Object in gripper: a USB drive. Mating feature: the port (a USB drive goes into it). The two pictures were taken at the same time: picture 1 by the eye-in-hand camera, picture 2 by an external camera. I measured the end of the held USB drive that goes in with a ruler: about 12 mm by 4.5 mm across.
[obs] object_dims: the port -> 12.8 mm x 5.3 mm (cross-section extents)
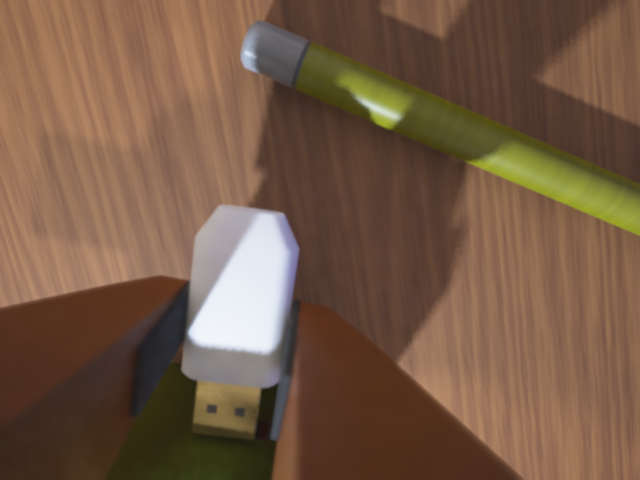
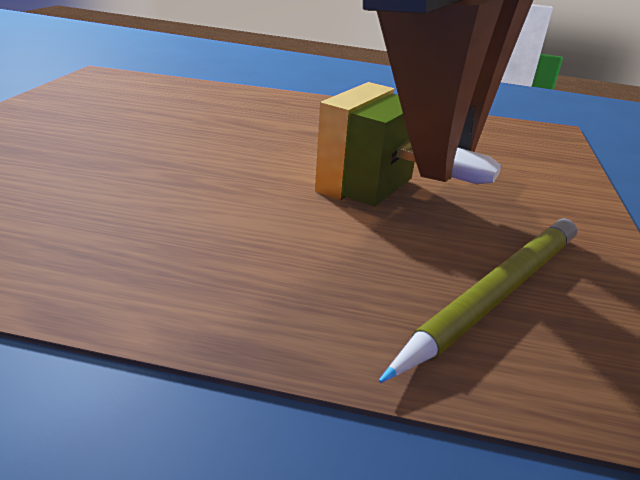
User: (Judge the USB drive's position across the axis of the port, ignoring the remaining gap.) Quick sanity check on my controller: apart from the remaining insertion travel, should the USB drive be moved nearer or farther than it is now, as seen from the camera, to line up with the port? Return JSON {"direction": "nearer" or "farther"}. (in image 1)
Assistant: {"direction": "farther"}
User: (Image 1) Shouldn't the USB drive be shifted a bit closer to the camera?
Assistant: No
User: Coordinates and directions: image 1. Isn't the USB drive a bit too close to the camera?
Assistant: Yes
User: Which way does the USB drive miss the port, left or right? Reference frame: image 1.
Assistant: left
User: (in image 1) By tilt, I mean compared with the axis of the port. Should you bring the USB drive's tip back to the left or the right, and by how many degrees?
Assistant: The left, 3°
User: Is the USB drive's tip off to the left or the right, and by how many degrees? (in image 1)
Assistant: The right, 3°
